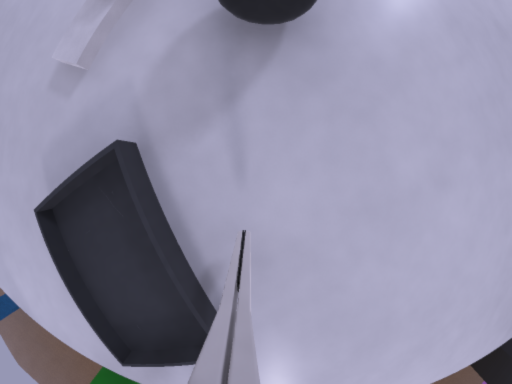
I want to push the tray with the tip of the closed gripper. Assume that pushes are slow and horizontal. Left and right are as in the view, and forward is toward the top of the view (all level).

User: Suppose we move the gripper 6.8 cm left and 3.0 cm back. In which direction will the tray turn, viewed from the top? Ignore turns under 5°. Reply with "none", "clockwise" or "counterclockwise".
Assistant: none

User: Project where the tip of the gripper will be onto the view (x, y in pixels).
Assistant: (146, 272)

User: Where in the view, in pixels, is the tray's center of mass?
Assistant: (120, 277)

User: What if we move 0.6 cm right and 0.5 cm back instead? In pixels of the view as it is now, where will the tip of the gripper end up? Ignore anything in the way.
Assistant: (254, 244)

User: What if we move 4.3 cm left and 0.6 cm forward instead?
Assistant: (173, 223)

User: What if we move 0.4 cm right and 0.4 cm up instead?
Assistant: (250, 237)
